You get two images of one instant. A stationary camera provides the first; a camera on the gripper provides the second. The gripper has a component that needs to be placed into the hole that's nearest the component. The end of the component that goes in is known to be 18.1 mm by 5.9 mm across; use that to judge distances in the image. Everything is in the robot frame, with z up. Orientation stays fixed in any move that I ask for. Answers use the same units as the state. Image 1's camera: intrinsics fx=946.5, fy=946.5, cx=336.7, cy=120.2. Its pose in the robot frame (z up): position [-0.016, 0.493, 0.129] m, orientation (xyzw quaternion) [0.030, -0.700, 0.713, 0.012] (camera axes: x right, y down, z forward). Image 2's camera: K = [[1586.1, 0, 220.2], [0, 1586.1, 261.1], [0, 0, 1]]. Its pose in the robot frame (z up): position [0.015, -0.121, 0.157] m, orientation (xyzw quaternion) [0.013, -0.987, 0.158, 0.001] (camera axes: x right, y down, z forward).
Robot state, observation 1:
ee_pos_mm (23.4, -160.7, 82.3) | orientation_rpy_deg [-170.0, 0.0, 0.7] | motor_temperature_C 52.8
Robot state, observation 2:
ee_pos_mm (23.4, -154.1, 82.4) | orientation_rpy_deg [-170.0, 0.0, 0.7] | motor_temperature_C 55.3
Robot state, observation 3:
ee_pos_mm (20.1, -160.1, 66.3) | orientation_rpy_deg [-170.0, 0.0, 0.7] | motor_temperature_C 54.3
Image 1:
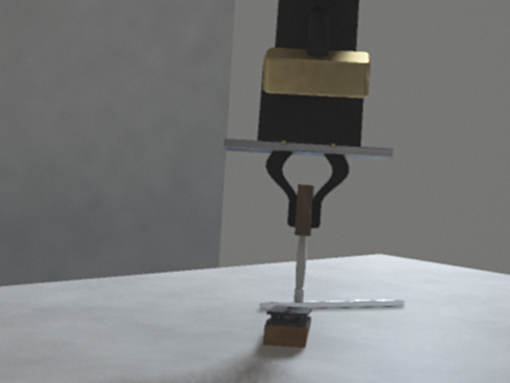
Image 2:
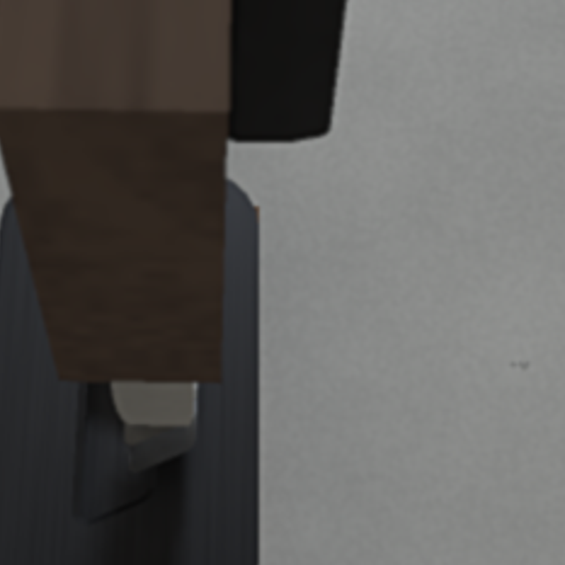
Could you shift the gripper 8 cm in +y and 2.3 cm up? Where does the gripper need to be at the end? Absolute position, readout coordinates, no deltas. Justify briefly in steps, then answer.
Now at (20.1, -160.1, 66.3)
Move by (0.0, 80.0, 23.0)
x: 20.1 + 0.0 = 20.1
y: -160.1 + 80.0 = -80.1
z: 66.3 + 23.0 = 89.3
=> (20.1, -80.1, 89.3)

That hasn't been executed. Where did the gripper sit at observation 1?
(23.4, -160.7, 82.3)

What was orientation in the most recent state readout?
[-170.0, 0.0, 0.7]
